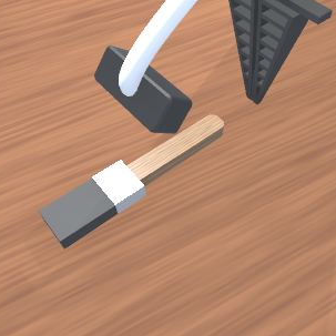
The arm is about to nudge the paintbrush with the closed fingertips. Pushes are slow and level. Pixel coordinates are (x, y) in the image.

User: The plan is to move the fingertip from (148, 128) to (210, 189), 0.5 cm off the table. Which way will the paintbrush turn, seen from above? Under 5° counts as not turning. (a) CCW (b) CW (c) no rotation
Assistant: b
